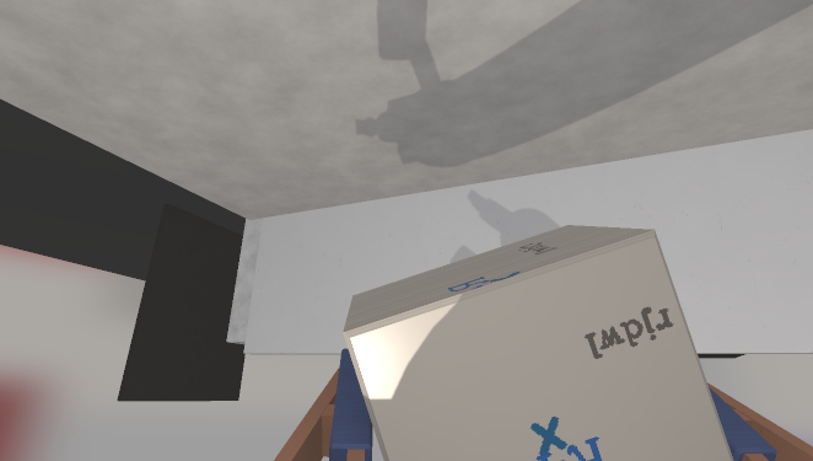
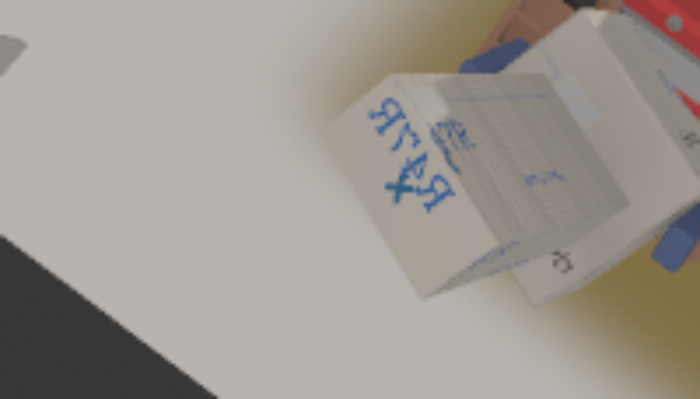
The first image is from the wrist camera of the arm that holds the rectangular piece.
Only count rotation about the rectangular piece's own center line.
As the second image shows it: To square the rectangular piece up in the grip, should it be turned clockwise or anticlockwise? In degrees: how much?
anticlockwise, 19 degrees
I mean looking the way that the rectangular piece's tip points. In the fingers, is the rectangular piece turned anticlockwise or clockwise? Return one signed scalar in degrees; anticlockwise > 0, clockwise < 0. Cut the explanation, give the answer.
19
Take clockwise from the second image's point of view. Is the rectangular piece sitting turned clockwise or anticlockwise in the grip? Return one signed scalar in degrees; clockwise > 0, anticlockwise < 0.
19
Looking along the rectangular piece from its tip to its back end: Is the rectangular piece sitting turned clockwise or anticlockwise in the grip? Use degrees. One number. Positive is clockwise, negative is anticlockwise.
19
